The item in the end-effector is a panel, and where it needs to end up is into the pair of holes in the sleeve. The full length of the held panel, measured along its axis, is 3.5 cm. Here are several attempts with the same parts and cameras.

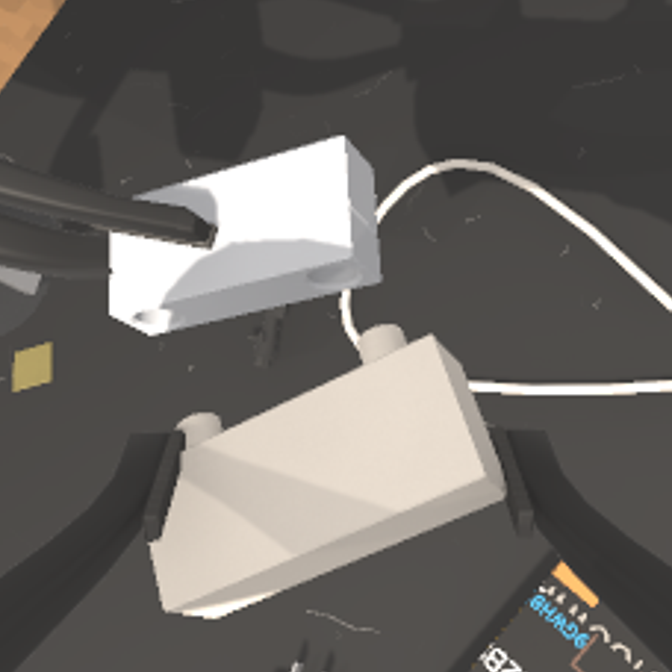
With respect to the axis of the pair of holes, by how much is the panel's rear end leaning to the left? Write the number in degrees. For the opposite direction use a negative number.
-13

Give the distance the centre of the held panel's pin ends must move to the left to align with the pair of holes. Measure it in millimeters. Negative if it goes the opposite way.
7.7

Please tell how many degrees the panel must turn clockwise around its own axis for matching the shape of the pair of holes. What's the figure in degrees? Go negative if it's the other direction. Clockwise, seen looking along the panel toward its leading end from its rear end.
-1

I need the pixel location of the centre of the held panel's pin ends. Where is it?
(285, 379)

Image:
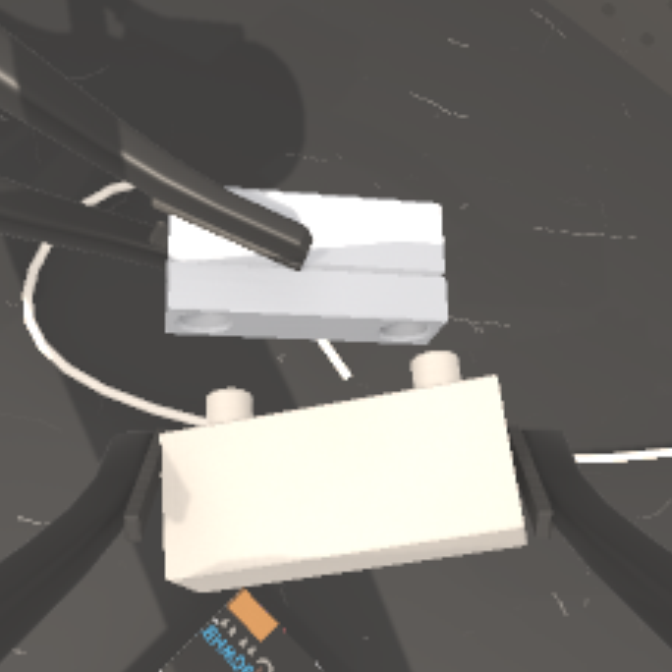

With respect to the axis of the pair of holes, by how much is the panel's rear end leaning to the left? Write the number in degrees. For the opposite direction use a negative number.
-4

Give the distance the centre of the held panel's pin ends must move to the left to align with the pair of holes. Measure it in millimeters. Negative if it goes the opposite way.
4.2

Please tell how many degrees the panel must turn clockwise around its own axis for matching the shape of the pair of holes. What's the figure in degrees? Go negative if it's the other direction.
24

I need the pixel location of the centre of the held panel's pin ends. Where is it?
(329, 377)

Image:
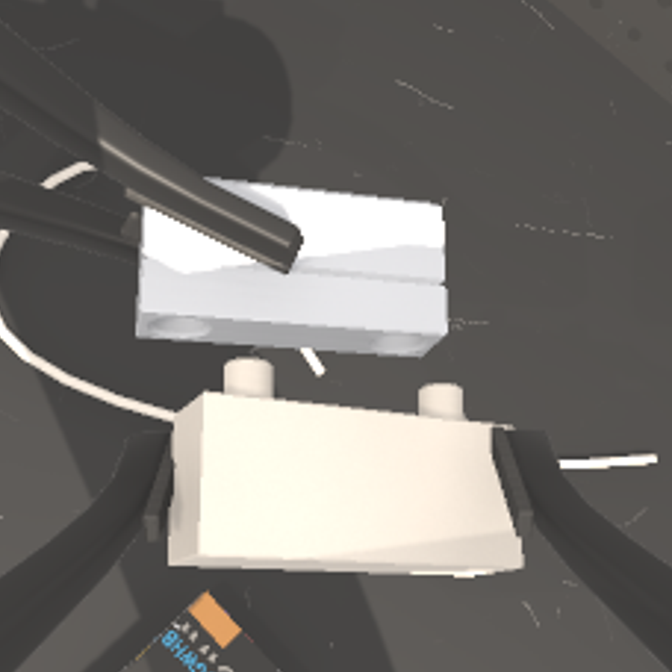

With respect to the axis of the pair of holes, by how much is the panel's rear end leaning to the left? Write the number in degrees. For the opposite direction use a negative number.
0

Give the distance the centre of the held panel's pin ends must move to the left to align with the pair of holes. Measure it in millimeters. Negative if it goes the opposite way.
10.4

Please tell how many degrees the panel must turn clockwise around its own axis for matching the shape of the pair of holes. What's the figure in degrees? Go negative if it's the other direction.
-11

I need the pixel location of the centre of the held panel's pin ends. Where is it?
(348, 376)

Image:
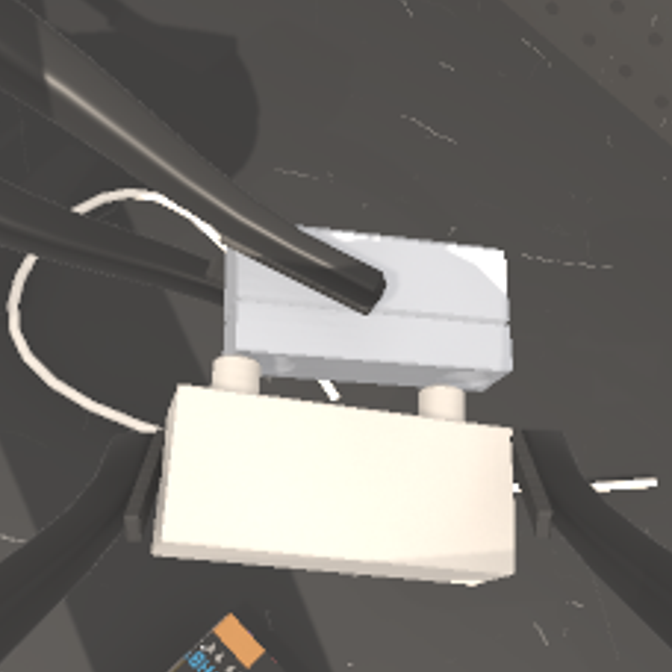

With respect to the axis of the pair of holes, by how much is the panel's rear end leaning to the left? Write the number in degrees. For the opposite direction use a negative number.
4

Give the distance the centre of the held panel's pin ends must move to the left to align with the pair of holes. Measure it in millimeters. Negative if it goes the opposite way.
-5.0

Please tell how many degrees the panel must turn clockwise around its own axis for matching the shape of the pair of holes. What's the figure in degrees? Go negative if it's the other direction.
1

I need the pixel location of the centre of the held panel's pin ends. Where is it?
(342, 376)
